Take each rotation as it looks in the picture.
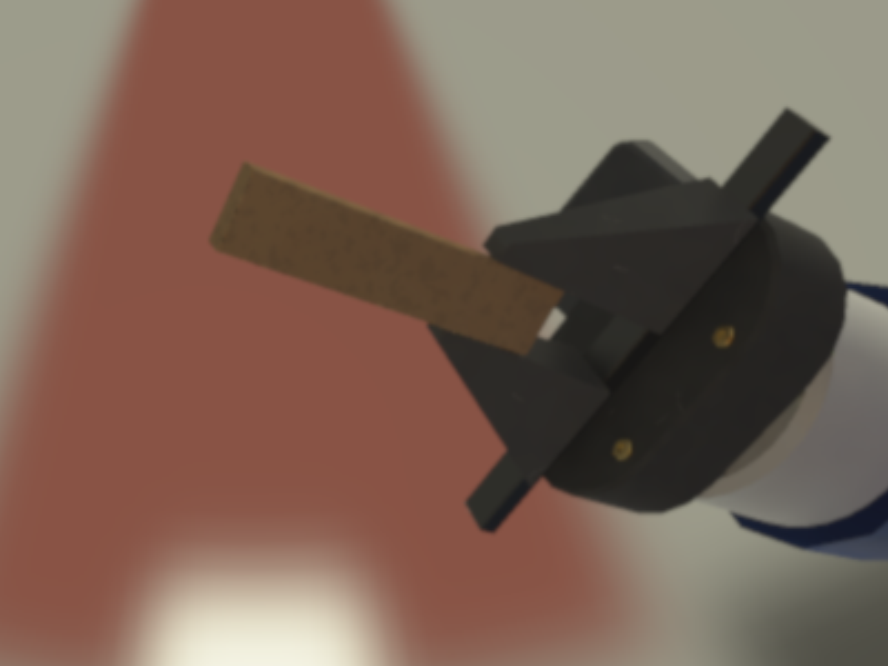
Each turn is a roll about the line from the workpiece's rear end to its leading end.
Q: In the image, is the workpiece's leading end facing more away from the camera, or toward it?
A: Toward
